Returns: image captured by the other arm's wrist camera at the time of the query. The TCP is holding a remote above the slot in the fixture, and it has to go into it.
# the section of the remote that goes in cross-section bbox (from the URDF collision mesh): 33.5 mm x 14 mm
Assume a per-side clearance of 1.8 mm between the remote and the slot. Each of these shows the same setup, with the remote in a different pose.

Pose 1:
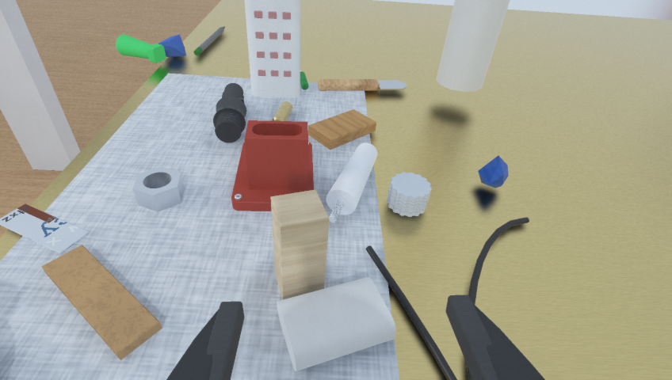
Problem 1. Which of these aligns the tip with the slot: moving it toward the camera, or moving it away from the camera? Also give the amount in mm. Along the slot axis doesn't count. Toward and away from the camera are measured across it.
0.0 mm
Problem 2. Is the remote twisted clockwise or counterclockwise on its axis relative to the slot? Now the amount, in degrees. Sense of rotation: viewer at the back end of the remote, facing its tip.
0°
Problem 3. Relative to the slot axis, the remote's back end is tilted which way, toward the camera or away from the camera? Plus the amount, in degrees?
0°
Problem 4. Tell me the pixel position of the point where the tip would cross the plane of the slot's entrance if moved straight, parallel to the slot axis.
(277, 129)

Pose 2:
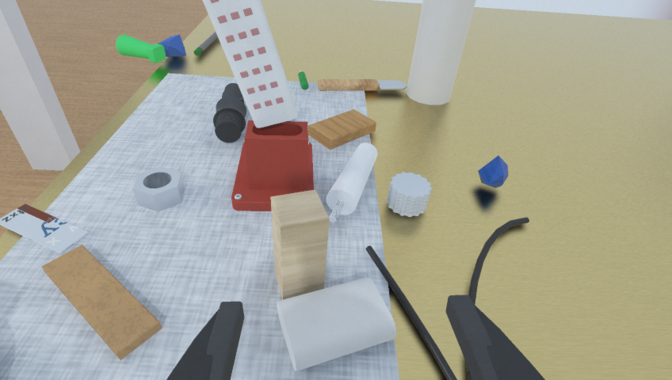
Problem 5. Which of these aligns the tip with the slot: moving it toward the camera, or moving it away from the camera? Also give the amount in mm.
toward, 5.6 mm
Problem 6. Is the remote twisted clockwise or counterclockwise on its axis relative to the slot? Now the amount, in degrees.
0°
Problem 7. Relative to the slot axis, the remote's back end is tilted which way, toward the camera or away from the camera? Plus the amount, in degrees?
away, 3°
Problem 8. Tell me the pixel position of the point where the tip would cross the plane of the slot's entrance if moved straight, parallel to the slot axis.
(276, 125)

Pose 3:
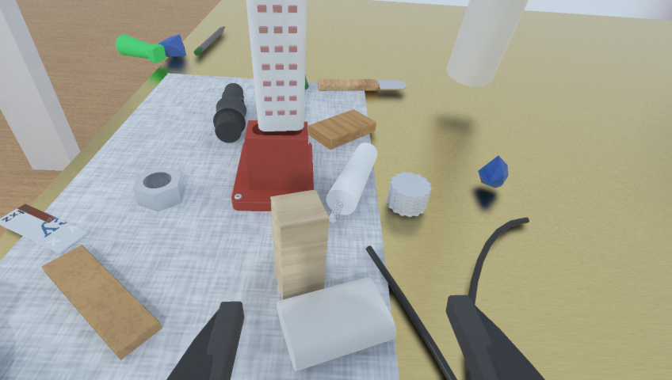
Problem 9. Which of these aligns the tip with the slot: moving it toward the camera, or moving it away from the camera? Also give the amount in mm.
away, 1.2 mm
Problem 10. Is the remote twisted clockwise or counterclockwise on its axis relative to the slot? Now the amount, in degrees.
counterclockwise, 5°
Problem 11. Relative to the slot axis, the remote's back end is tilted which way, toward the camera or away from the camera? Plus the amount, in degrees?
toward, 11°
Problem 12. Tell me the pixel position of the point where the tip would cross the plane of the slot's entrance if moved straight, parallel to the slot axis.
(281, 130)

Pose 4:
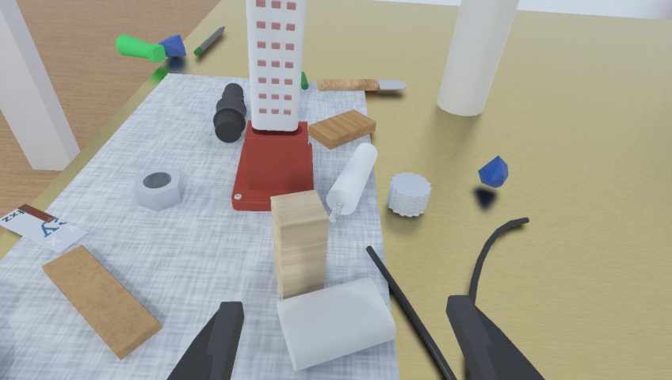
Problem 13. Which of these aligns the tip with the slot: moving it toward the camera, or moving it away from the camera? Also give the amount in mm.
away, 2.8 mm
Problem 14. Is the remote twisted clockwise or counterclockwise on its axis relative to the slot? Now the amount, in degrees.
counterclockwise, 2°
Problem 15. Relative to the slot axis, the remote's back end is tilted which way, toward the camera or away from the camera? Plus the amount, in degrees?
toward, 10°
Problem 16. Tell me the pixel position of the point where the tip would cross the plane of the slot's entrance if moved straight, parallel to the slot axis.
(275, 131)

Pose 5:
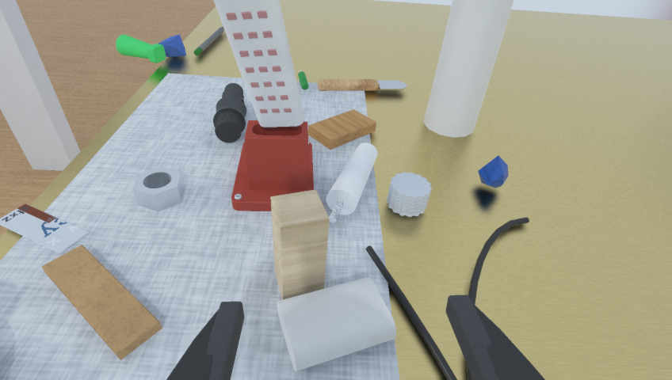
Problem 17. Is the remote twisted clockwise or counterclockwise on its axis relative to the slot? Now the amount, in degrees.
clockwise, 6°
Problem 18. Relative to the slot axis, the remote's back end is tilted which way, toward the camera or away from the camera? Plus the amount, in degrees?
toward, 19°
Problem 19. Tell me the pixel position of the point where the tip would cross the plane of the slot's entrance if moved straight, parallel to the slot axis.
(281, 129)

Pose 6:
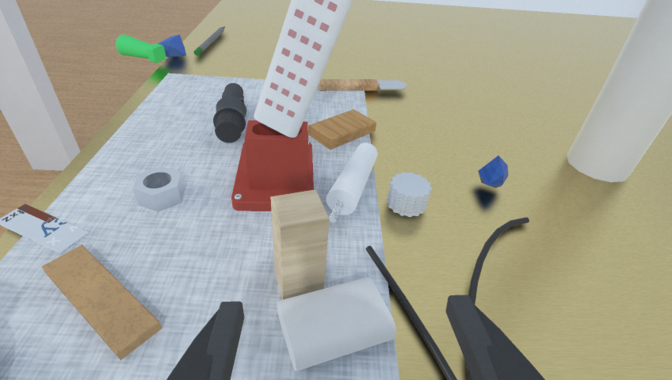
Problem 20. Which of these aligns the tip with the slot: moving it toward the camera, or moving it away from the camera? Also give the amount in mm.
away, 9.7 mm
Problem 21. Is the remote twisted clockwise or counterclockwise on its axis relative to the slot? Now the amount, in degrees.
clockwise, 19°
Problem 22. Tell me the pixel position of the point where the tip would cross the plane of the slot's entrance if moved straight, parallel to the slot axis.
(276, 136)

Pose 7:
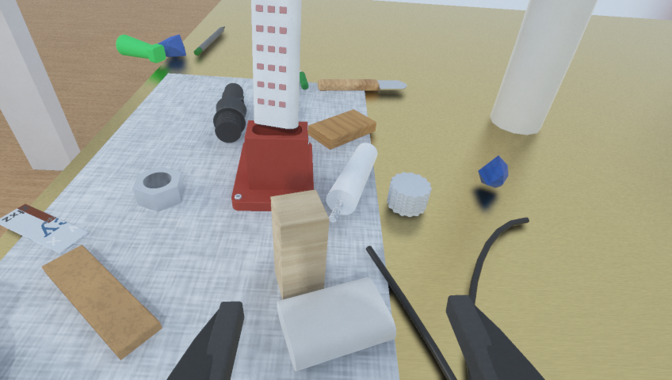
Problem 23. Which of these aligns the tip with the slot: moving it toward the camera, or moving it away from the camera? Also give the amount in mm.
toward, 0.5 mm
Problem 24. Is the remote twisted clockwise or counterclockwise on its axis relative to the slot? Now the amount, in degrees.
clockwise, 23°
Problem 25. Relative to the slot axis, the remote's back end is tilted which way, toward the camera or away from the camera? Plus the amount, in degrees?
away, 13°
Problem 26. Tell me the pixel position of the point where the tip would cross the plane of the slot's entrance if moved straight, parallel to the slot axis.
(276, 129)

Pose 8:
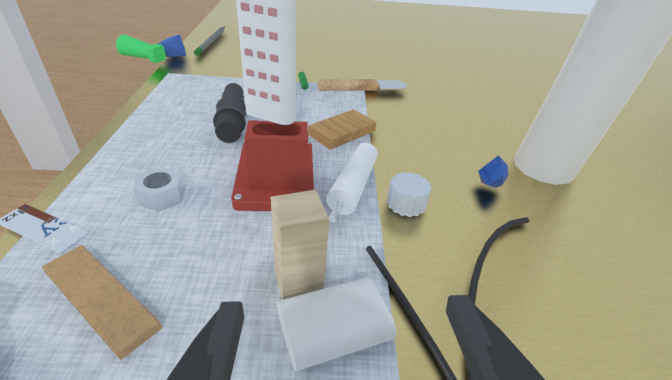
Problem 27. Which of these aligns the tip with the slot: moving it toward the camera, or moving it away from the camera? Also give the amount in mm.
away, 29.2 mm
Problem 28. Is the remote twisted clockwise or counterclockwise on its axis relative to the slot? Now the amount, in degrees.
clockwise, 27°
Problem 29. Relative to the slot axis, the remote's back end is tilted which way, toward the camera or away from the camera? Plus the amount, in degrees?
0°
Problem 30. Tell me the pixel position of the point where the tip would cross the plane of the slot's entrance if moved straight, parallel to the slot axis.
(272, 150)
